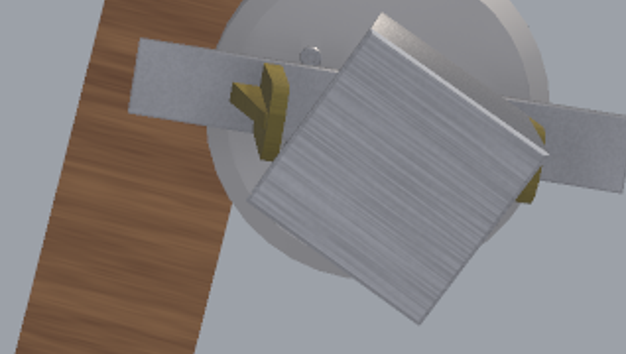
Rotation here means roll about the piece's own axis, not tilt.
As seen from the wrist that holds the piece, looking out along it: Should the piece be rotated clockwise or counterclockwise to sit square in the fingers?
Clockwise
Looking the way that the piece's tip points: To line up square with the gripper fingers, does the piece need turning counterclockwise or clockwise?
Clockwise
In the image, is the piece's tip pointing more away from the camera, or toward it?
Toward
